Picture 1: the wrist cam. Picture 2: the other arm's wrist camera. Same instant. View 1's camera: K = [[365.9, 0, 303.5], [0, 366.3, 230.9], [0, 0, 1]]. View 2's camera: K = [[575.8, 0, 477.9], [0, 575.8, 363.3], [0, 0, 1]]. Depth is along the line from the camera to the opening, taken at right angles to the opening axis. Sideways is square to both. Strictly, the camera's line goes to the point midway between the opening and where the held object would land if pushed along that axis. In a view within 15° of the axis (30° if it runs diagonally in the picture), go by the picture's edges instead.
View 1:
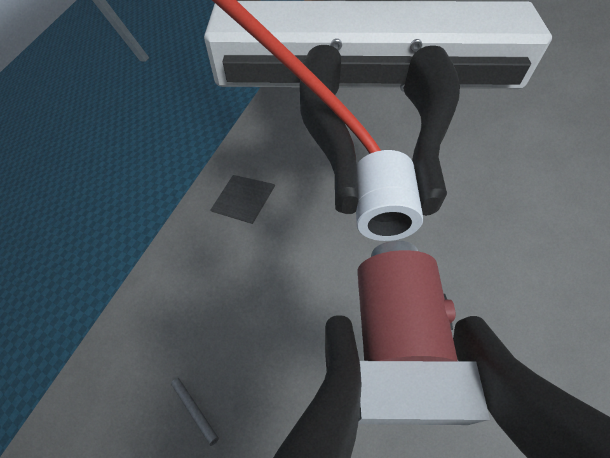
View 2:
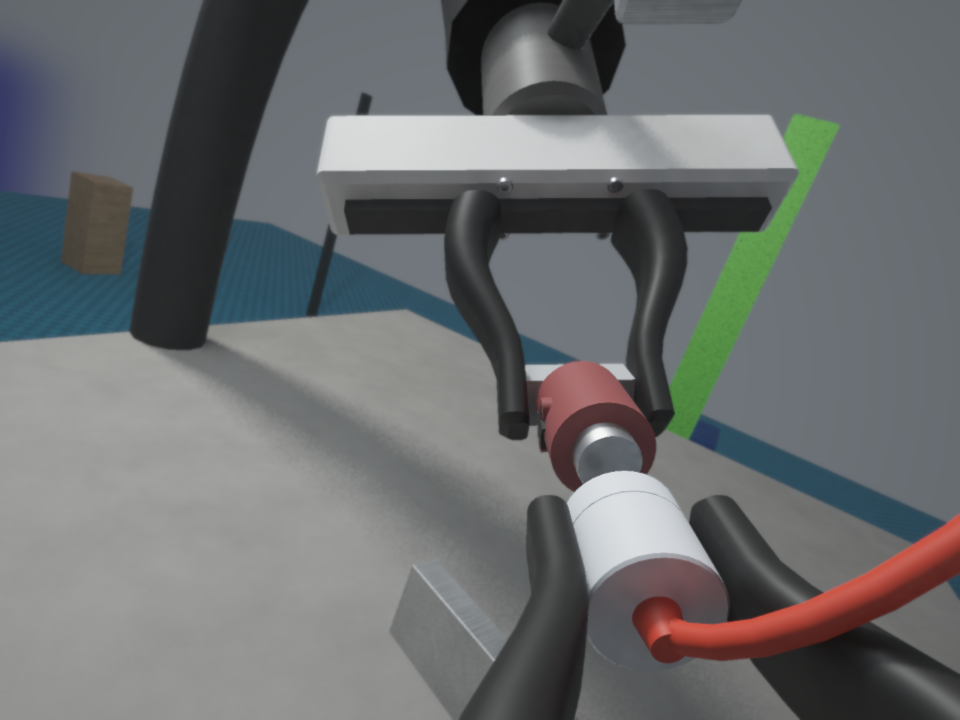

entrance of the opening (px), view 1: (389, 224)
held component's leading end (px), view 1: (393, 251)
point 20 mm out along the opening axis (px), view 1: (395, 279)
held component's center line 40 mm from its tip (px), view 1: (414, 394)
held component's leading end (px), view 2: (610, 465)
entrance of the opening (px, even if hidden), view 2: (619, 521)
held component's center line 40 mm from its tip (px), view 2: (574, 393)
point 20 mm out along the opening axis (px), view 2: (598, 468)
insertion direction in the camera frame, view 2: [0.00, 0.32, -0.95]
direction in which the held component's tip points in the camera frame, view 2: [0.02, 0.32, -0.95]
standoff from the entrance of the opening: 13 mm
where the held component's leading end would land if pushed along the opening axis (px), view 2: (625, 500)
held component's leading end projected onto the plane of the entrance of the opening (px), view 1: (389, 216)

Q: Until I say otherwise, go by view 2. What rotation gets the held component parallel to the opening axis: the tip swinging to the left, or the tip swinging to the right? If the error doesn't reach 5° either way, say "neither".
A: neither

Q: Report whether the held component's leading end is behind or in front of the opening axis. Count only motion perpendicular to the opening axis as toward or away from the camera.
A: in front

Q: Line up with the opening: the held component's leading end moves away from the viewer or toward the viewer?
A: away
